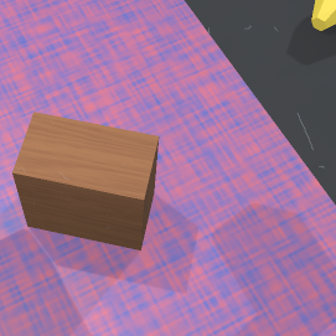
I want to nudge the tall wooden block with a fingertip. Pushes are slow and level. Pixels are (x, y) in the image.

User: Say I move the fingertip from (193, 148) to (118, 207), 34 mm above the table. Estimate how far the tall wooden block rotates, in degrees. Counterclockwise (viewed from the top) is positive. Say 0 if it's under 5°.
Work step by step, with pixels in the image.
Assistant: In the image, it goes mostly left.
The center of mass is at (89, 184).
The push's line passes below the center of mass.
Pushing left, below the center of mass, turns it clockwise.
Answer: -26
